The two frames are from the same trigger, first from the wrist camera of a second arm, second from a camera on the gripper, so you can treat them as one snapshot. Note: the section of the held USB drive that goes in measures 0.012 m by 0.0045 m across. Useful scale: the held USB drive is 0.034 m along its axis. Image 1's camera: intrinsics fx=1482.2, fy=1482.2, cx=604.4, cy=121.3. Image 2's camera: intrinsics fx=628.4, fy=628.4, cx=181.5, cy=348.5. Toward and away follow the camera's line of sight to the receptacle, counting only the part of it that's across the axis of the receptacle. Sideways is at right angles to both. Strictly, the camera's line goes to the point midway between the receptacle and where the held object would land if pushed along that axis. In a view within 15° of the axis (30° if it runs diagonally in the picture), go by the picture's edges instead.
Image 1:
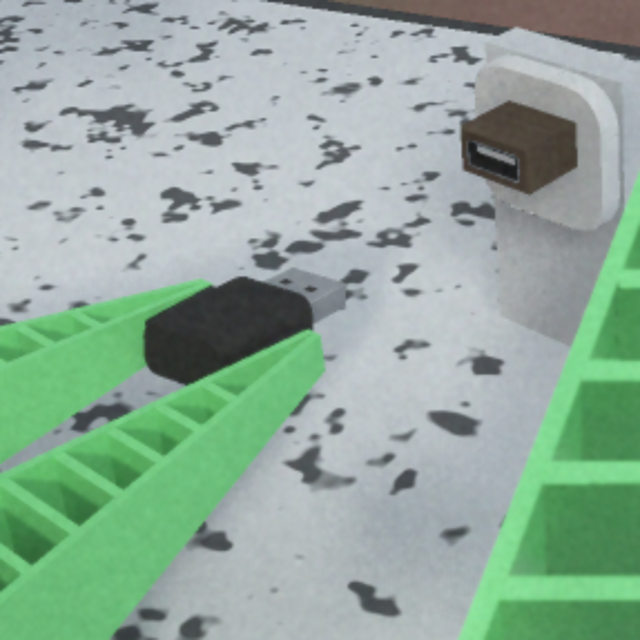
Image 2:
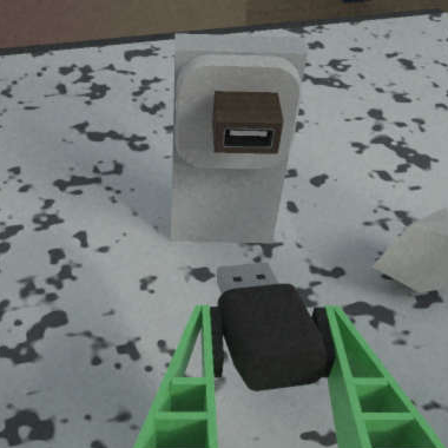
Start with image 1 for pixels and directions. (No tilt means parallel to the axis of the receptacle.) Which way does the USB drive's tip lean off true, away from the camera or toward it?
Away
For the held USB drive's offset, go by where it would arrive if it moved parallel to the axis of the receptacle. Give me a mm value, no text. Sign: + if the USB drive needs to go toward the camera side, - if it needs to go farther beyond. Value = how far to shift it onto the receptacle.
8.0
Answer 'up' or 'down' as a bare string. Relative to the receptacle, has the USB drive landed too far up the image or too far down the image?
down
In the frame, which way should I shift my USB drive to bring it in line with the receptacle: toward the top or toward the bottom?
top
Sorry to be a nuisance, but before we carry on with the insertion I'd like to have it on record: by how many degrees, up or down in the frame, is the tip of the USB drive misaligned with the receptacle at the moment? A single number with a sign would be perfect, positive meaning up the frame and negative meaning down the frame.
-1.7°
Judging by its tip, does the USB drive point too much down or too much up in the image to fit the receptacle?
down
